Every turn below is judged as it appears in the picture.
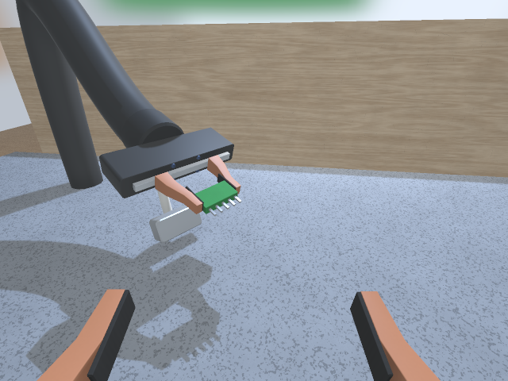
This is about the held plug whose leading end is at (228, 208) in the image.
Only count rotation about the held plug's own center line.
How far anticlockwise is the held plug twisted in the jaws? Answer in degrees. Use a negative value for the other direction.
6
